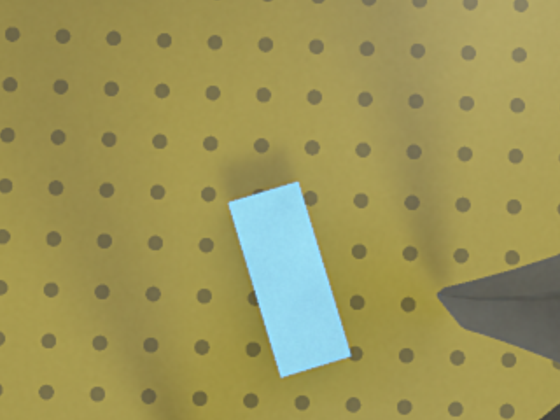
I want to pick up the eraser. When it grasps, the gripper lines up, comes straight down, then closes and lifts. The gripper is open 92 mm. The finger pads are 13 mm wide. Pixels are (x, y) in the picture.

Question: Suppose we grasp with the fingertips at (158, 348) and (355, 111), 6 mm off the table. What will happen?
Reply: It's held firmly, and lifts cleanly.
